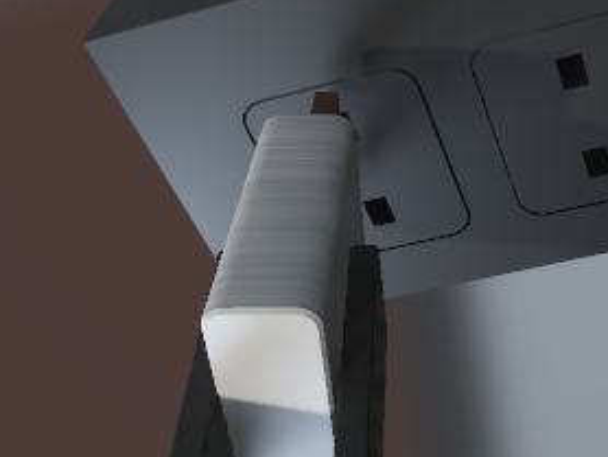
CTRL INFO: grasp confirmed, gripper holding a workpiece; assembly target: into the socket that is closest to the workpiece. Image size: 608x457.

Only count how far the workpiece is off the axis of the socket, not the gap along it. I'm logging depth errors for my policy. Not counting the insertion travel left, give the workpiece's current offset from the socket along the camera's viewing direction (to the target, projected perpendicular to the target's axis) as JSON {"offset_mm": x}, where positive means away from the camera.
{"offset_mm": -6.4}

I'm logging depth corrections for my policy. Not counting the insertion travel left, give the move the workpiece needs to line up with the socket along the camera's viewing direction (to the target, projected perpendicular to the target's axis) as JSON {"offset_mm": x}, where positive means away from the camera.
{"offset_mm": 6.4}

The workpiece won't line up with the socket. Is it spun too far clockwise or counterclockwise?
It's spun 16° too far clockwise.

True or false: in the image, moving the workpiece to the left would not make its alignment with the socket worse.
False

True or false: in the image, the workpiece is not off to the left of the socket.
False
